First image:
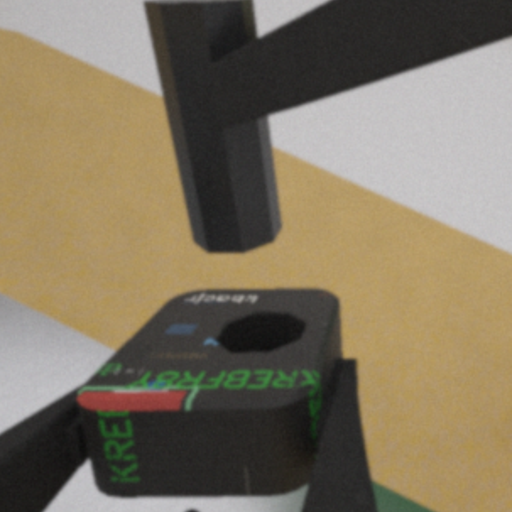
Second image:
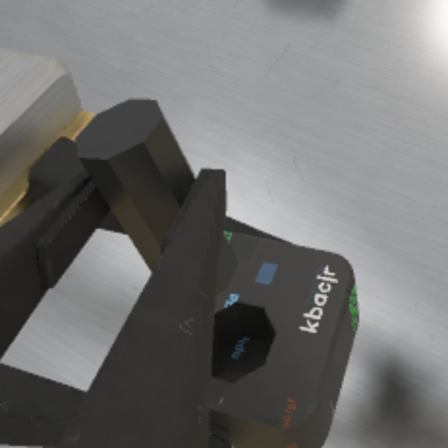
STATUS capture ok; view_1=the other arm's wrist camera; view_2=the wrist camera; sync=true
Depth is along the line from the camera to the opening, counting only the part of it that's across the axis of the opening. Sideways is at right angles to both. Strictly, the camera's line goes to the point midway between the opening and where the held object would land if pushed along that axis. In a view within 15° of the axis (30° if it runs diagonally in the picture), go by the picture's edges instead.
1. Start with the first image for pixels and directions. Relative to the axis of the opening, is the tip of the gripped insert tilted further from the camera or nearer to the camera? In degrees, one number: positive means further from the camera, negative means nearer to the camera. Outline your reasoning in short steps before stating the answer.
If it were straight, the gripped insert would be seen about 73° from end-on
It's seen about 64° from end-on
Its back end leans 73 - 64 = 9° nearer to the camera, so its tip points further from the camera
Answer: 9
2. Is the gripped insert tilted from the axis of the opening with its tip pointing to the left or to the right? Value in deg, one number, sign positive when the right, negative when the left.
3
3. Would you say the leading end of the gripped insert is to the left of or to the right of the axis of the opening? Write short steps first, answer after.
Tip at x=238, y=234, opening at x=262, y=330
Gap along the axis ≈ 21.9 mm
Pushed straight in, it lands at x=249, y=339
Its miss has a component of 13.0 px to the left
Scale that way ≈ 5.2 px/mm
Offset = 13.0 / 5.2 = 2.5 mm
Answer: left
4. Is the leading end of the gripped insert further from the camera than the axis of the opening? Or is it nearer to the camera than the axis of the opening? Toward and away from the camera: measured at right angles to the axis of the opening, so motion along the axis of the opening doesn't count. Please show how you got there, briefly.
The first image: tip at x=238, y=234, opening at x=262, y=330
The second image: tip at x=201, y=272, opening at x=234, y=339
Let g be the gap along the axis, d the offset away from the first image's camera, and s the offset to the right in the first image
s ≈ -2.5 mm
In the first image it looks 18.1 mm out along the axis: 0.89 g + 0.45 d + 0.01 s = 18.1
In the second image it looks -2.0 mm across the axis (right is positive): 0.92 d - 0.4 s = -2.0
Solving: g = 22.0 mm, d = -3.3 mm
Answer: nearer
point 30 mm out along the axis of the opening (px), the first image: x=248, y=187
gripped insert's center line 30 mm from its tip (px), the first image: x=211, y=70
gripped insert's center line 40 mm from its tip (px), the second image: x=120, y=130
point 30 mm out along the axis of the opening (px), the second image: x=207, y=258
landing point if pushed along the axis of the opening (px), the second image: x=221, y=329
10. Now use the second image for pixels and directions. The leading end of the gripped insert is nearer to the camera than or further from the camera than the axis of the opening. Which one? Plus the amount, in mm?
further, 3.6 mm
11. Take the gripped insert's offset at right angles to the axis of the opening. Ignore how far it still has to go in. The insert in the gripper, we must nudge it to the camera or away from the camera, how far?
To the camera, 3.6 mm.
